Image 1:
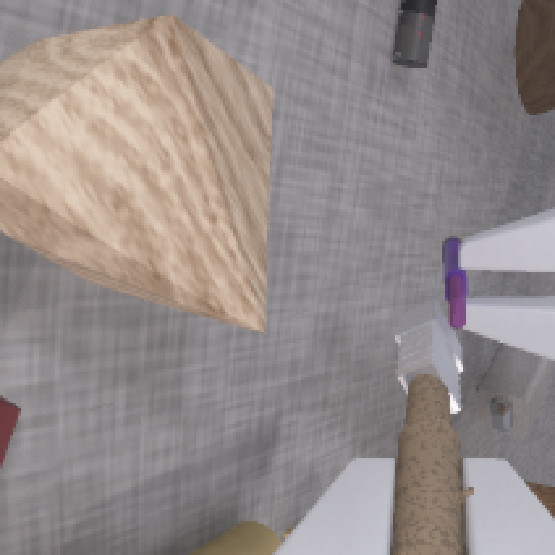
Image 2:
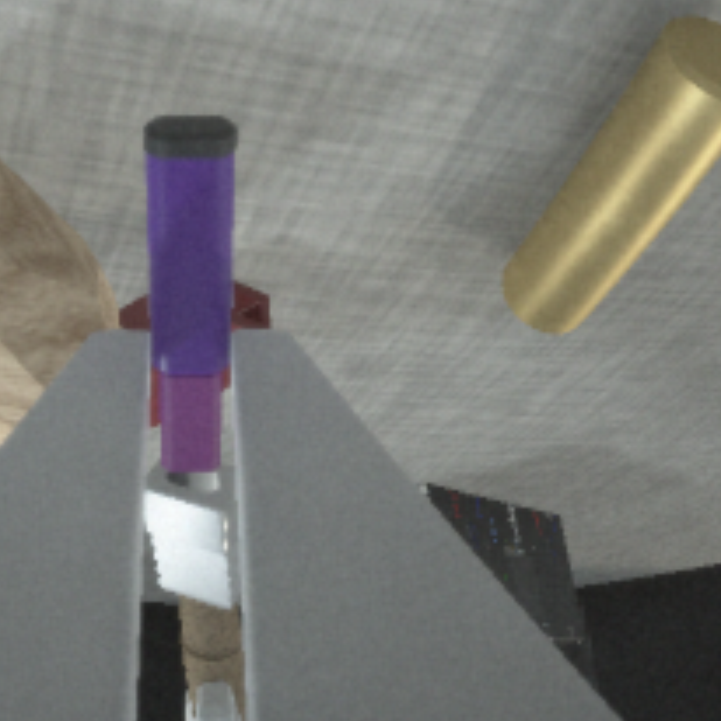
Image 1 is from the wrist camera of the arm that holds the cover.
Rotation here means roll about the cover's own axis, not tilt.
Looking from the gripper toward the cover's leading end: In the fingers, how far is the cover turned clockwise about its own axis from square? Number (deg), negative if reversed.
-27
